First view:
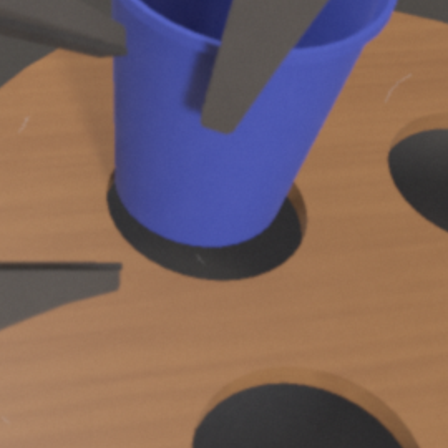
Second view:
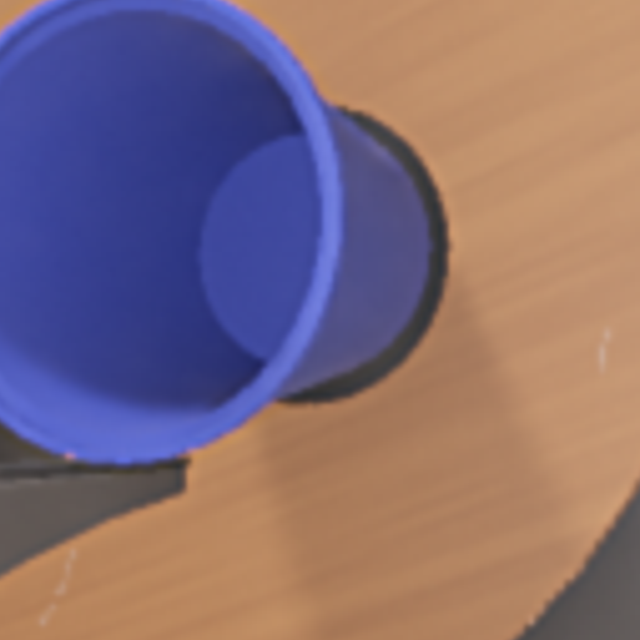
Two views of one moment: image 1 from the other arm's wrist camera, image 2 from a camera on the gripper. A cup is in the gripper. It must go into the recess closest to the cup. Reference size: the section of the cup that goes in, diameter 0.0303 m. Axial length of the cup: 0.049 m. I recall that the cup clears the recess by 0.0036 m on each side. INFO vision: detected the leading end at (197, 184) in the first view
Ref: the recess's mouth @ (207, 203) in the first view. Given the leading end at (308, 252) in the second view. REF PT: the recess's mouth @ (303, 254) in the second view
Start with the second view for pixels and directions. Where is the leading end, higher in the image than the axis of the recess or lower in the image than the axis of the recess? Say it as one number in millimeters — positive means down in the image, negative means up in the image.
0

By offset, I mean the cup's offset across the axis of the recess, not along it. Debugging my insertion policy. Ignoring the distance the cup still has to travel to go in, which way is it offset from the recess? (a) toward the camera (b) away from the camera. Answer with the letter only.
a
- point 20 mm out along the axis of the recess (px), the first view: (227, 122)
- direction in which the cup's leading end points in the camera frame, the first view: [-0.10, 0.66, 0.75]
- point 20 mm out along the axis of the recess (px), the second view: (235, 243)
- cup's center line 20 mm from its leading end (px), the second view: (239, 241)
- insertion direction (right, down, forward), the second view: [0.47, -0.01, 0.88]
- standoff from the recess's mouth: 4 mm
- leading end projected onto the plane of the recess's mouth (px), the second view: (322, 254)
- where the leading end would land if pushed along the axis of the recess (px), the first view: (194, 200)

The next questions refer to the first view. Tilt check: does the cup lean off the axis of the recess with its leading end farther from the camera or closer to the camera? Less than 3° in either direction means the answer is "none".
none
